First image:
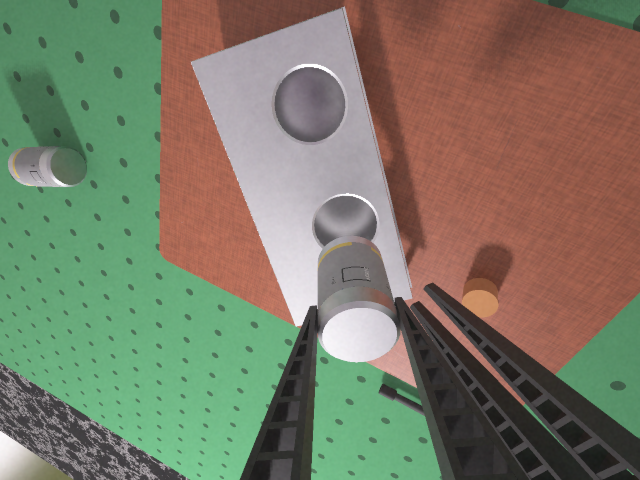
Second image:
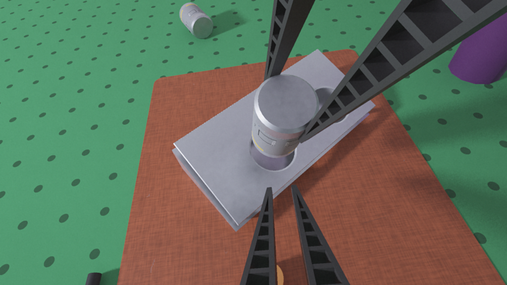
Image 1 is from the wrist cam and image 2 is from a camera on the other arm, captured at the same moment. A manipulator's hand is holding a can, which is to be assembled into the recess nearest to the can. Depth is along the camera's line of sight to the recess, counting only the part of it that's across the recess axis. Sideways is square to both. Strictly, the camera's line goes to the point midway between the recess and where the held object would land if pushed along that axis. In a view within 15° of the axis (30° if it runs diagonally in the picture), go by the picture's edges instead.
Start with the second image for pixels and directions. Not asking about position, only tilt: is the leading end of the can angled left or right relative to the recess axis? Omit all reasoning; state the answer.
right
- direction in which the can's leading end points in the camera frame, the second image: [-0.04, 0.30, 0.95]
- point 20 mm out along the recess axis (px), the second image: [278, 139]
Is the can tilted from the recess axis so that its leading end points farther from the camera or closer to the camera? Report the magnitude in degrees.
farther, 7°
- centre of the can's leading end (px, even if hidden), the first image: [349, 261]
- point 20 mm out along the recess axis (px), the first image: [346, 238]
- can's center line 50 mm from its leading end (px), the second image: [285, 107]
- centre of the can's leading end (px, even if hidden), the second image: [275, 135]
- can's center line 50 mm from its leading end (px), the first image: [357, 323]
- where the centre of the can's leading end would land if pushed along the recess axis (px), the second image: [266, 151]
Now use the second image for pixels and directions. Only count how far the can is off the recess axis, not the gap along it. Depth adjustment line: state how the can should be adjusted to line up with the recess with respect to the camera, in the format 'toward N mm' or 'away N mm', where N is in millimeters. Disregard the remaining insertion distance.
away 6 mm
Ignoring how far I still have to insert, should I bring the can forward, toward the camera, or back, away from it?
I should bring it back.
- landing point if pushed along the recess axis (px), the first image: [346, 236]
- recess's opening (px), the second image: [273, 148]
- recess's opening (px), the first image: [345, 226]
